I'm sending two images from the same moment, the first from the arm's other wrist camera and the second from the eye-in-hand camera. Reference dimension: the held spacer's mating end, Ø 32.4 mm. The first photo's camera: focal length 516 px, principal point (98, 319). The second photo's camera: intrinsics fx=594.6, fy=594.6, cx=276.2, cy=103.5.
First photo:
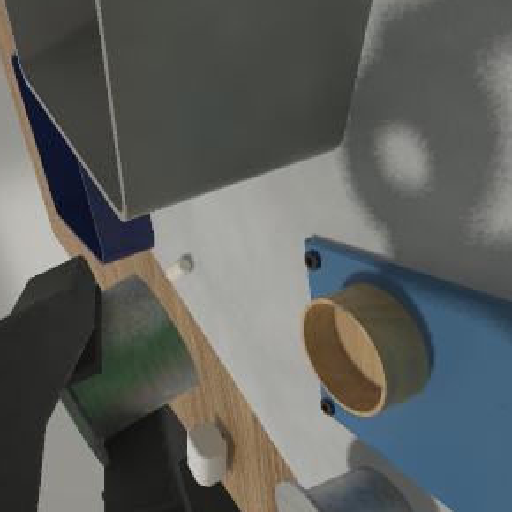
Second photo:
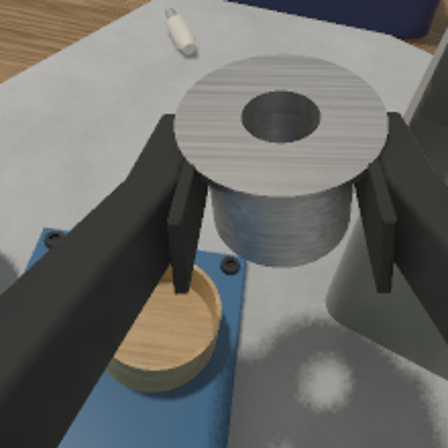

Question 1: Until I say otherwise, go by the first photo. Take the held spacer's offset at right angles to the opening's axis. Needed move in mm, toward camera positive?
-12.6 mm

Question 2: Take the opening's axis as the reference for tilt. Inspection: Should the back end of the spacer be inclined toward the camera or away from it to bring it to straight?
The back end should be inclined 5° toward the camera.

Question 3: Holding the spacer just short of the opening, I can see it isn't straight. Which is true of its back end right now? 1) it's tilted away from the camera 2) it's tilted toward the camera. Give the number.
1

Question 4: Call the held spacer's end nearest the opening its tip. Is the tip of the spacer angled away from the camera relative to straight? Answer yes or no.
no

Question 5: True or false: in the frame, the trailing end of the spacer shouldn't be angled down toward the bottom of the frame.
True

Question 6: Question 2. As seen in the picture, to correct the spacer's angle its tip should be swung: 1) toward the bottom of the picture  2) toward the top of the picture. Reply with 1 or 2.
1

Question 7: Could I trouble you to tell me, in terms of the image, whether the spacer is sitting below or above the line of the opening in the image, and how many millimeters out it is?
Above, 23.5 mm

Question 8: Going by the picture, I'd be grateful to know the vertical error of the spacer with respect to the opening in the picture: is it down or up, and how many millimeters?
Up, 23.5 mm
